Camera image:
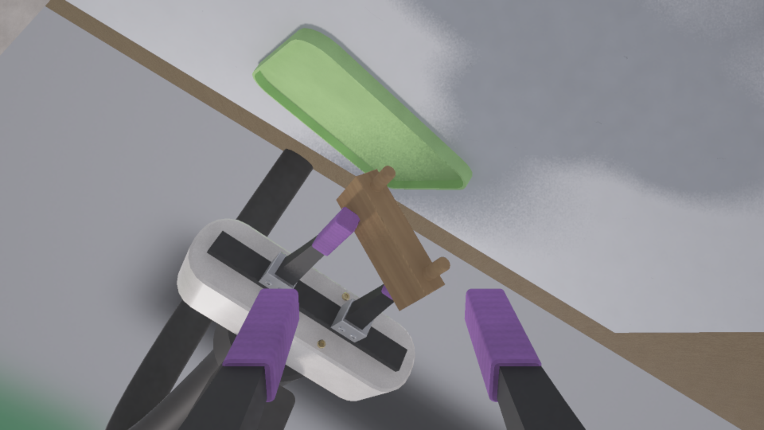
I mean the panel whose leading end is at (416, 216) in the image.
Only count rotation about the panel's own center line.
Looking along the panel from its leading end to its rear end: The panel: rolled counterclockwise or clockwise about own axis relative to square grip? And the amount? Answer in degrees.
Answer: Clockwise, 32°
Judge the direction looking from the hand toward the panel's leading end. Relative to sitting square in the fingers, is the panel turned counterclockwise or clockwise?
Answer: Counterclockwise
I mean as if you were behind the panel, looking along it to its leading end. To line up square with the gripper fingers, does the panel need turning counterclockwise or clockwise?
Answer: Clockwise
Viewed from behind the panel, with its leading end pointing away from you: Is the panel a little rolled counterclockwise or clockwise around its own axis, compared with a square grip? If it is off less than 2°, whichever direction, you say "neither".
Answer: Counterclockwise
